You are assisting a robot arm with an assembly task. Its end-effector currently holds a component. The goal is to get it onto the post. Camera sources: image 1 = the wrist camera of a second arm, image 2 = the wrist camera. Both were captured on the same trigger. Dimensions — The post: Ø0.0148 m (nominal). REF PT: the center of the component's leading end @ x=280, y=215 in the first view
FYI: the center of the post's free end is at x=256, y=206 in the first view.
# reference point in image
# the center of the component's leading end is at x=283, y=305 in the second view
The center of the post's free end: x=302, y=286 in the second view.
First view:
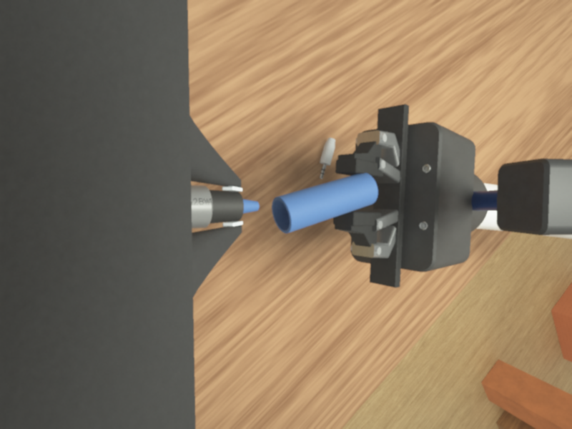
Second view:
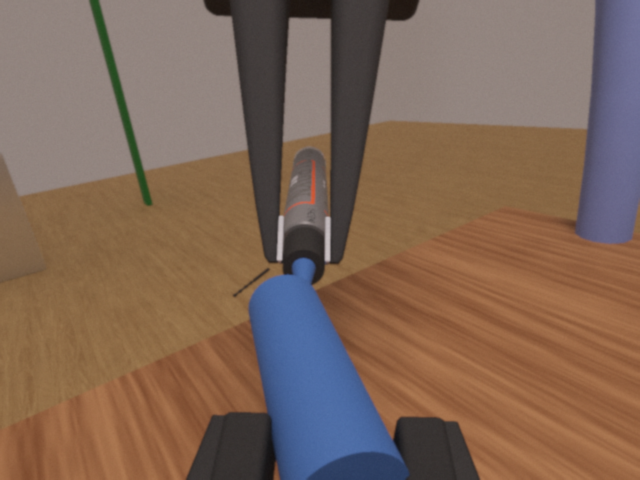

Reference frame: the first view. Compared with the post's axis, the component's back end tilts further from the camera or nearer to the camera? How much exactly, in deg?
nearer, 5.1°
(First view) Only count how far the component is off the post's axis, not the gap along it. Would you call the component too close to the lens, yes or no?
Yes
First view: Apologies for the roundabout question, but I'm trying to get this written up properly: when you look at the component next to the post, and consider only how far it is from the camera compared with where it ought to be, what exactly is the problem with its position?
It's too close to the camera
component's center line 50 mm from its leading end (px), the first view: x=359, y=190
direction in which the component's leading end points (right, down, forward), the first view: [-0.85, 0.27, -0.46]
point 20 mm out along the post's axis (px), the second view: x=300, y=330
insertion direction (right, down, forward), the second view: [-0.01, -0.44, 0.90]
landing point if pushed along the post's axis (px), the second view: x=286, y=280
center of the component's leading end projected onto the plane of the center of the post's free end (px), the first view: x=258, y=216
